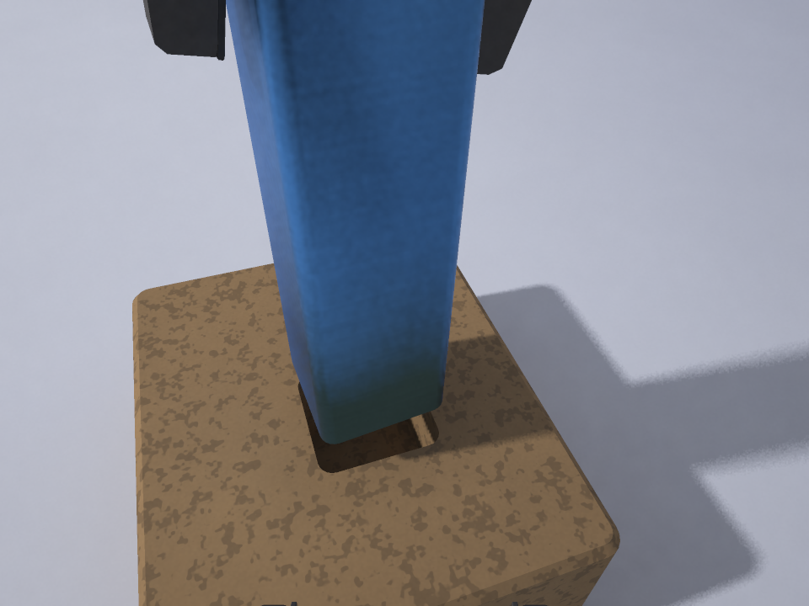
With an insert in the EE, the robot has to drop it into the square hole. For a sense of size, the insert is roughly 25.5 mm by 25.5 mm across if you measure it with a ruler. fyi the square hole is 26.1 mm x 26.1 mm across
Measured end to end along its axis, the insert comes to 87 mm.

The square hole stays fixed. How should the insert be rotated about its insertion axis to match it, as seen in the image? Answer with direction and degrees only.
clockwise 4 degrees

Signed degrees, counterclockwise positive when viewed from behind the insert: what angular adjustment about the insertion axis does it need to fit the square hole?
-4

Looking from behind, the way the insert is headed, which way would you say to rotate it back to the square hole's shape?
Clockwise.
